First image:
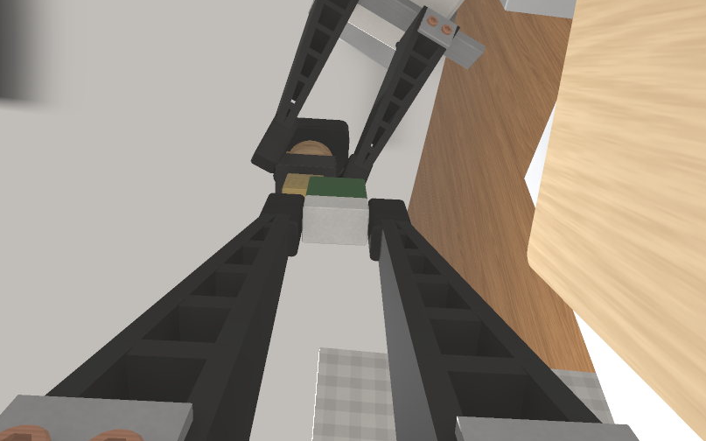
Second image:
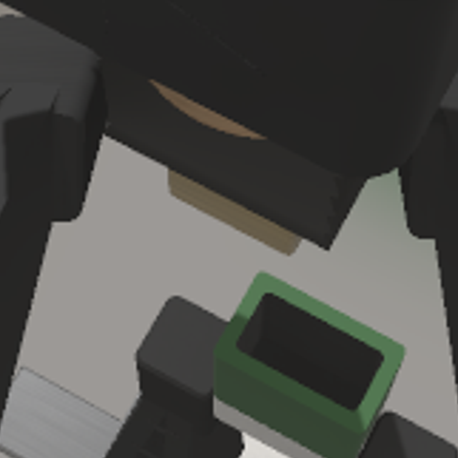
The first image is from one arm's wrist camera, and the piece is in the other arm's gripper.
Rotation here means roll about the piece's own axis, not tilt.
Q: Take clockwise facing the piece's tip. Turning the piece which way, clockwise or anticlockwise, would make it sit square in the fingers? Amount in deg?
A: Clockwise, 25.8°
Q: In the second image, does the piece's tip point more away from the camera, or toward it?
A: Away
